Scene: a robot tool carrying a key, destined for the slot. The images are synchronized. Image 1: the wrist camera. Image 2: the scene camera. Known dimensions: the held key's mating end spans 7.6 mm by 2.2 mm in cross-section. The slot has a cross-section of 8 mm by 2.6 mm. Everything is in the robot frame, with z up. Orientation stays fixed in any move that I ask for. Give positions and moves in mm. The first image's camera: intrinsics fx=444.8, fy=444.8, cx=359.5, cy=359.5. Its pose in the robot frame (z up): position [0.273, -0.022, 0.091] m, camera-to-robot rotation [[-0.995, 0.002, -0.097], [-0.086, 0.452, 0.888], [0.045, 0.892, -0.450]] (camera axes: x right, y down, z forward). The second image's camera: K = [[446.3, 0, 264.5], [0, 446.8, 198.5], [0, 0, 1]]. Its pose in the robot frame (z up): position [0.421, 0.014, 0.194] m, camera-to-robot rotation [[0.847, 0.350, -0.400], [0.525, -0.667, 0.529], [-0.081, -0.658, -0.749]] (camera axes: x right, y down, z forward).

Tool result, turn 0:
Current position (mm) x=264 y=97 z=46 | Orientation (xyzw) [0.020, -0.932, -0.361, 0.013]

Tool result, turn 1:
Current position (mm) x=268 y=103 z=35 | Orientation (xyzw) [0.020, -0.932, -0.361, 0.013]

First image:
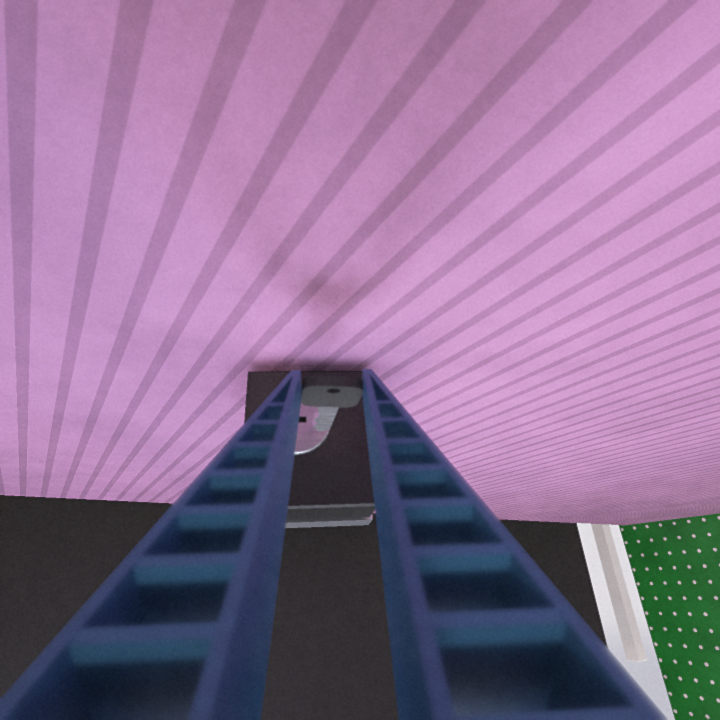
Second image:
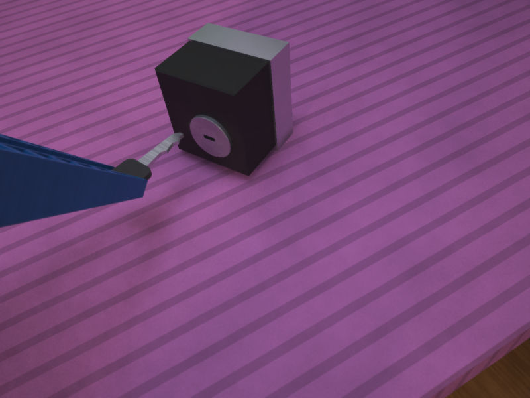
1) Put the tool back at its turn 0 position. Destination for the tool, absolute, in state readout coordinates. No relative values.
x=264 y=97 z=46
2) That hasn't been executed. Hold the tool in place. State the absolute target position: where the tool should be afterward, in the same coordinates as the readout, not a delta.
x=268 y=103 z=35
